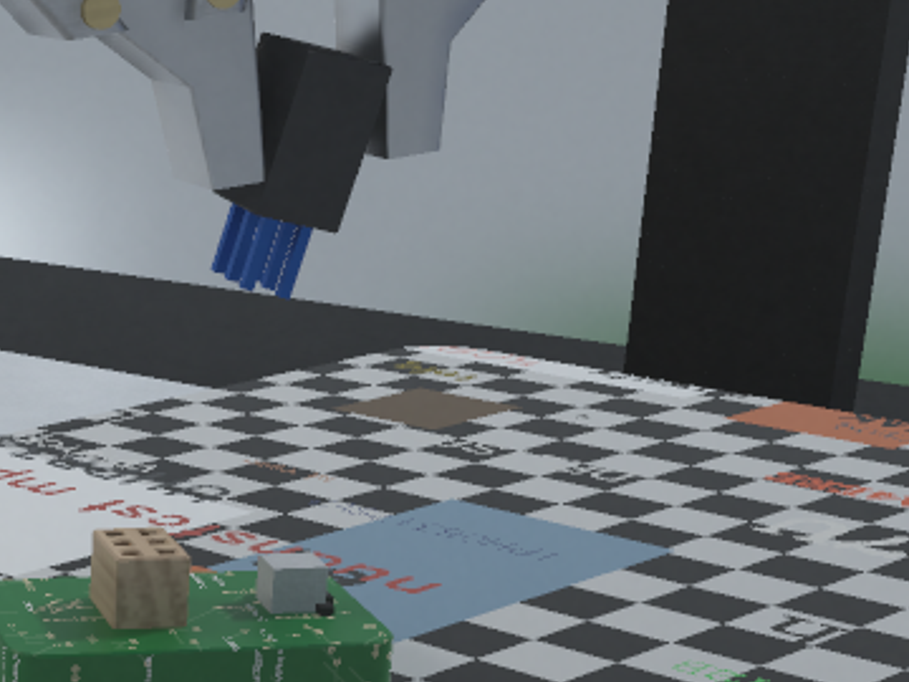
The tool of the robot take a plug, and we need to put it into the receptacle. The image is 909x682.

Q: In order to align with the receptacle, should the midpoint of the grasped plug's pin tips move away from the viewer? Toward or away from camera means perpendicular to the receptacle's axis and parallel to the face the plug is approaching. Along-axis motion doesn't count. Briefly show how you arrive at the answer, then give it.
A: Leading end at (249, 284), receptacle at (140, 542)
Gap along the axis ≈ 40.1 mm
Pushed straight in, it lands at (230, 582)
Its miss has a component of 36.6 px toward the viewer
Scale that way ≈ 2.04 px/mm
Offset = 36.6 / 2.04 = 17.9 mm
Final answer: Yes
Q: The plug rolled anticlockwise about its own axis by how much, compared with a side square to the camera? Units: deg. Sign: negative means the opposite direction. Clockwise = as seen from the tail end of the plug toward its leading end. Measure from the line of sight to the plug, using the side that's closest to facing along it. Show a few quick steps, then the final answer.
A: Across its leading end, its midline runs from (226, 279) to (272, 289)
Square to the camera, that would run from (224, 277) to (274, 291)
So it's rolled about 24° anticlockwise
Final answer: 24
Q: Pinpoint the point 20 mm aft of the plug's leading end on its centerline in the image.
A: (299, 130)
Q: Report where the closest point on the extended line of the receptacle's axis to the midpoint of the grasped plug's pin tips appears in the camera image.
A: (154, 260)
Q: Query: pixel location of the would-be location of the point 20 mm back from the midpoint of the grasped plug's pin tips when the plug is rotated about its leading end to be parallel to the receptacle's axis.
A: (259, 125)
